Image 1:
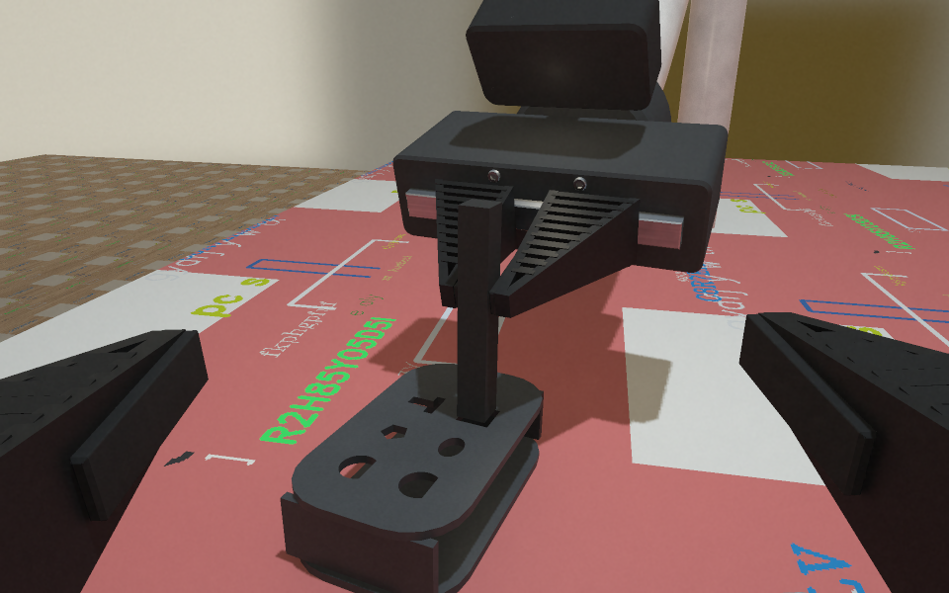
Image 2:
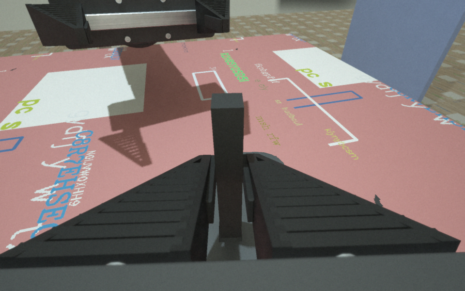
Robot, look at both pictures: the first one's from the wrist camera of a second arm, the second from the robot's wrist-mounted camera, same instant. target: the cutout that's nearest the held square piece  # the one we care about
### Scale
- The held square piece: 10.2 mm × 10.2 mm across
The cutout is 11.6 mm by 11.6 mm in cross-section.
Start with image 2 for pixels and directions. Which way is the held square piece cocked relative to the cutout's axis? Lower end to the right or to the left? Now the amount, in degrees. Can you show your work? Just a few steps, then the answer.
Lower end at (230, 228)
50 mm back along its center line: (228, 154)
If it were straight, that would be at (228, 154)
The difference has a component of 0.0 px to the right
At about 2.63 px/mm, that's 0.0 / 2.63 = 0.0 mm
Its top leans asin(0.0 / 50) = 0° that way
=> 0°
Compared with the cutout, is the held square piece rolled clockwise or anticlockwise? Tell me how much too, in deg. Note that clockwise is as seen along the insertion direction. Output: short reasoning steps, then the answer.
Across its lower end, its midline runs from (220, 228) to (240, 228)
Matched to the cutout, that would run from (220, 228) to (240, 228)
So it's rolled about 0°
=> 0°
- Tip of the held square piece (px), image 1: (476, 412)
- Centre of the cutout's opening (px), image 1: (478, 415)
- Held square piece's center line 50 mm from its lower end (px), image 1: (479, 274)
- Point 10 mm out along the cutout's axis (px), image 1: (478, 389)
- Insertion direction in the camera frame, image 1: [-0.02, 0.94, 0.35]
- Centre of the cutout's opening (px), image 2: (230, 231)
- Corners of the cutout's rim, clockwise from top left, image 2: (219, 221), (240, 220), (242, 241), (218, 242)
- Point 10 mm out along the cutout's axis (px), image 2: (229, 219)
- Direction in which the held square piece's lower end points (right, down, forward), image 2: [0.01, 0.78, 0.62]
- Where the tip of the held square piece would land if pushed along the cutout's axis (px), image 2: (230, 230)
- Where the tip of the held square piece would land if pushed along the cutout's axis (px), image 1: (476, 416)
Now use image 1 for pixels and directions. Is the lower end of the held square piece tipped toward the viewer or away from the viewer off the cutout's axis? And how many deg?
0°
